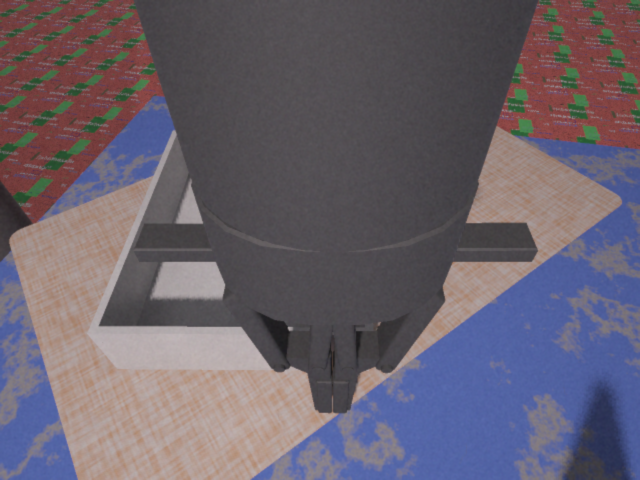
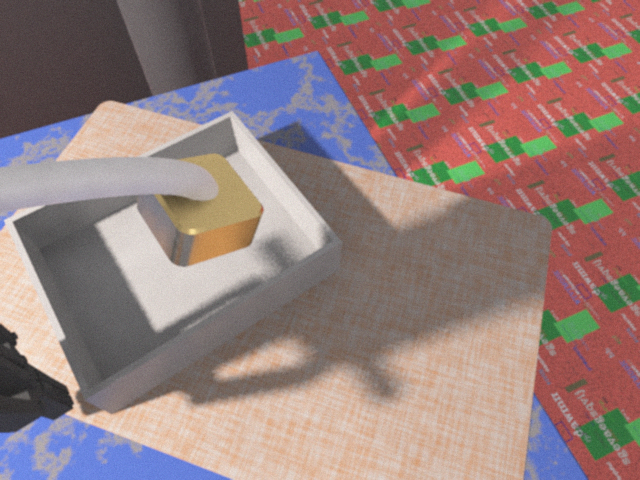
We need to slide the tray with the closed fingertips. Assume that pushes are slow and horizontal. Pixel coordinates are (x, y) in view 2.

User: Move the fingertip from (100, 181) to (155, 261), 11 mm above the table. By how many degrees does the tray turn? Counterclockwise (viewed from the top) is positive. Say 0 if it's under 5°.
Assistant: 12
